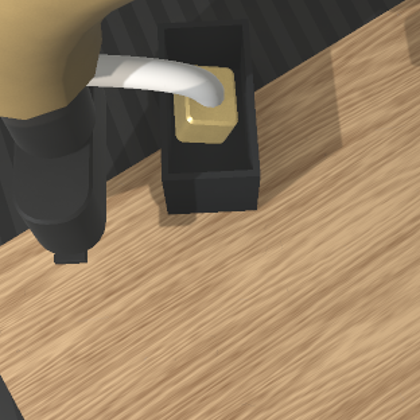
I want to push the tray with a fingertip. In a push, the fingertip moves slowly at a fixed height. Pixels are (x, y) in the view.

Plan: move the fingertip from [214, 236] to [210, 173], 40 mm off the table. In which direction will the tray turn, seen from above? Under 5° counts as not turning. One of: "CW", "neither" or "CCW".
neither
